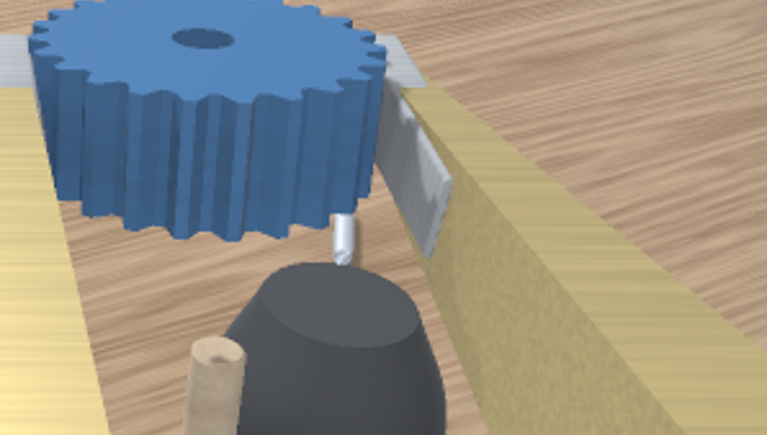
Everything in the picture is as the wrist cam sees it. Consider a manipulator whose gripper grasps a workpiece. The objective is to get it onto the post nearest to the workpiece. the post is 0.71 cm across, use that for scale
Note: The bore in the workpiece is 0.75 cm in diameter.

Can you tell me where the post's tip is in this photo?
(219, 349)

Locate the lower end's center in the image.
(194, 163)

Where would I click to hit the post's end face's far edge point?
(220, 336)

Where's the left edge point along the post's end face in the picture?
(195, 346)

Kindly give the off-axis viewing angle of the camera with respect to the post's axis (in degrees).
55.2 degrees

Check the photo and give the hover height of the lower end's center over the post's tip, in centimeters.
2.7 cm

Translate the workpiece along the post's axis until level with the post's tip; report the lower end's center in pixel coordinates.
(175, 341)

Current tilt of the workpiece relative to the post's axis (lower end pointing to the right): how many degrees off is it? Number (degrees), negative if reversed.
1.6

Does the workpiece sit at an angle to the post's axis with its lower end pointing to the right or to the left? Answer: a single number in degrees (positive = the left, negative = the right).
-1.6

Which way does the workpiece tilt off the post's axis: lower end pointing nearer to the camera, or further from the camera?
Nearer

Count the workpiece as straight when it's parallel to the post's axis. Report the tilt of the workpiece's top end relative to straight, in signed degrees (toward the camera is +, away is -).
-3.0°

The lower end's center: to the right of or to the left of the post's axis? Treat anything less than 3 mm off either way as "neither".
Left

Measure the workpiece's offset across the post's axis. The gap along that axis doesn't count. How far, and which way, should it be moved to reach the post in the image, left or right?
6 mm right
